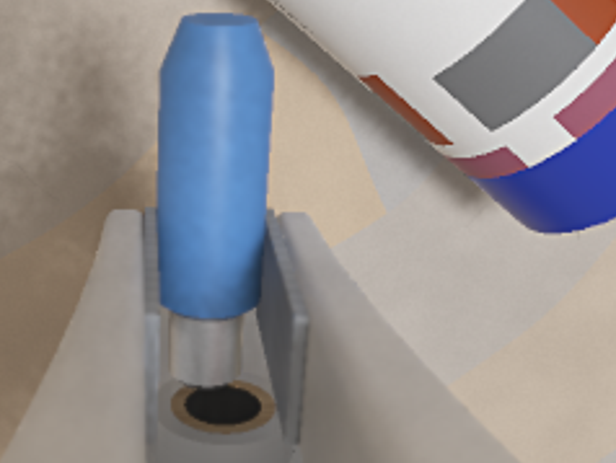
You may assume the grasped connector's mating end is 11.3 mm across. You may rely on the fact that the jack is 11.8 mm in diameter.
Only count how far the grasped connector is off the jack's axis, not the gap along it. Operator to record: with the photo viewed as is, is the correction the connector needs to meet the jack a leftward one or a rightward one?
Rightward
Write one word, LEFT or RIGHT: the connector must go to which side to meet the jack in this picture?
RIGHT
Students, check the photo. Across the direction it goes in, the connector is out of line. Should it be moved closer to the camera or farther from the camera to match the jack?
Closer
